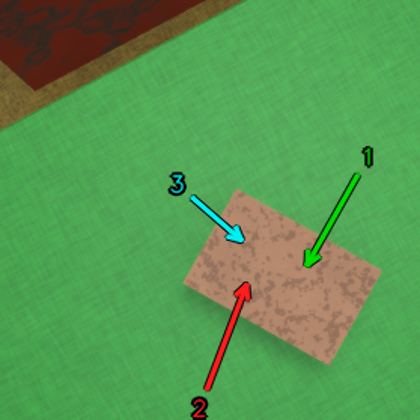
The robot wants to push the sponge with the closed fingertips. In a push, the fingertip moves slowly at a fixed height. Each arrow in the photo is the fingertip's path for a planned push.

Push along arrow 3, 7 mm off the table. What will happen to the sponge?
It slides along with almost no turn.
